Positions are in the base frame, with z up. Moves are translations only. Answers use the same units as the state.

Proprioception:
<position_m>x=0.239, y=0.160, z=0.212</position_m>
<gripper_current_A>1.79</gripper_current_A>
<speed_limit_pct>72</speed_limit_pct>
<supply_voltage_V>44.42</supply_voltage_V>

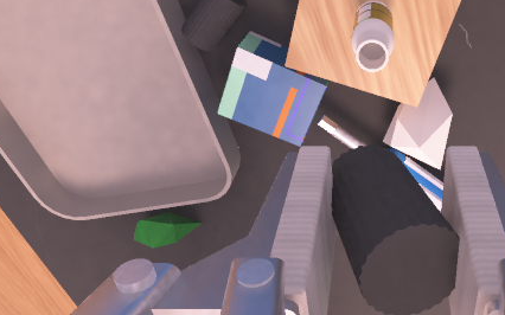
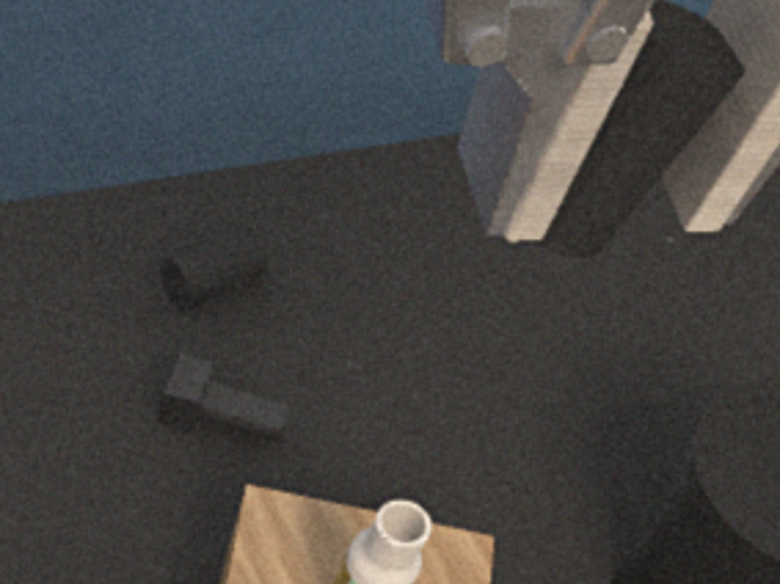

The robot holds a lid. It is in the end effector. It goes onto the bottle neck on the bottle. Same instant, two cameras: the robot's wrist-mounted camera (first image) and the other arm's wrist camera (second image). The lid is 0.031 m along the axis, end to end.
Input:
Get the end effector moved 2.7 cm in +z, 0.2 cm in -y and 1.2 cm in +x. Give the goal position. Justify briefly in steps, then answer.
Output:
Now at x=0.239, y=0.160, z=0.212
Move by x=0.012, y=-0.002, z=0.027
x: 0.239 + 0.012 = 0.251
y: 0.160 - 0.002 = 0.158
z: 0.212 + 0.027 = 0.239
Final answer: x=0.251, y=0.158, z=0.239
